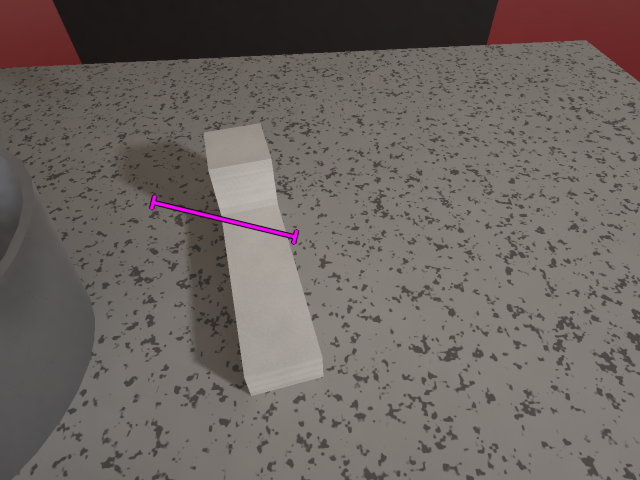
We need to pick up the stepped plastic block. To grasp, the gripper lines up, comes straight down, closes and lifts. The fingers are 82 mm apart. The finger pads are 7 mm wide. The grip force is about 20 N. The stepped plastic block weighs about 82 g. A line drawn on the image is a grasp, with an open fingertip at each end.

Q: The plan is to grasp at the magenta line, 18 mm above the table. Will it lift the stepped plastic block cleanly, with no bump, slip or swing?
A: No.
